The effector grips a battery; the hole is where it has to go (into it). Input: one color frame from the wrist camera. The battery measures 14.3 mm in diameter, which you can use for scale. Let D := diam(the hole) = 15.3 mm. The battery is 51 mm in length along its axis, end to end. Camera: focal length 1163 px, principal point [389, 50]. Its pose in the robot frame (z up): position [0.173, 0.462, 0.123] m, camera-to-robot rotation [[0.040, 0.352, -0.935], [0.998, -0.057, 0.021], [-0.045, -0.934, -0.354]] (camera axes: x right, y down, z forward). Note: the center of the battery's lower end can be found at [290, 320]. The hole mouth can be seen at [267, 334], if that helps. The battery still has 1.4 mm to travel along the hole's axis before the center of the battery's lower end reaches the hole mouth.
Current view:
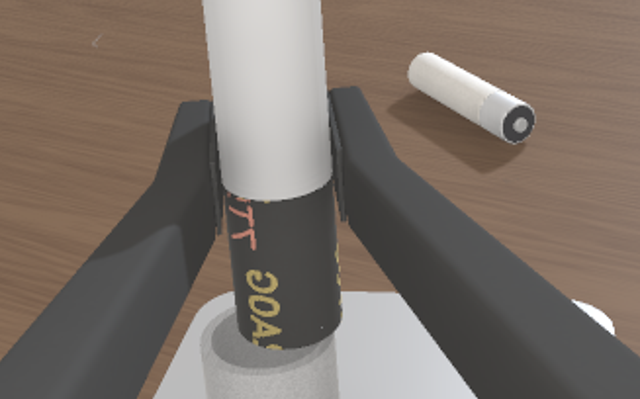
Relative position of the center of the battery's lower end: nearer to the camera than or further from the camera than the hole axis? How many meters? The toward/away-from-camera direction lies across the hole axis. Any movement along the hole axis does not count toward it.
Further, 0.0005 m

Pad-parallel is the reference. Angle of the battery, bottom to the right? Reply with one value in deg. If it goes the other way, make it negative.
0

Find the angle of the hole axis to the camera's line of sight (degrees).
56 degrees

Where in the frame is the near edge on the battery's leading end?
[293, 351]

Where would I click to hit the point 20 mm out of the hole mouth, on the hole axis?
[254, 204]

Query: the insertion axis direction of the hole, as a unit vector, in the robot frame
[0.00, 0.00, -1.00]

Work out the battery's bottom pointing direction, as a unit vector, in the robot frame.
[0.00, 0.00, -1.00]

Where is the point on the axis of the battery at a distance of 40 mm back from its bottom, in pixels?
[265, 46]

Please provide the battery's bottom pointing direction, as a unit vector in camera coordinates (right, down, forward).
[0.05, 0.93, 0.35]

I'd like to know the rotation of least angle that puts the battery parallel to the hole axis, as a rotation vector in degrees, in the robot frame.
[0, 0, 0]

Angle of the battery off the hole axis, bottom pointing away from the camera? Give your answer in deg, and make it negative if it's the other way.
0

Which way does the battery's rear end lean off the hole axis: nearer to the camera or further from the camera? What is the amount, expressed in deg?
0 degrees

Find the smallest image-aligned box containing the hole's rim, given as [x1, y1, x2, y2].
[211, 303, 323, 368]

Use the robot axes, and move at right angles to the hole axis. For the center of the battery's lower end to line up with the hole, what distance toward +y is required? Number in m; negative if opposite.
-0.0032
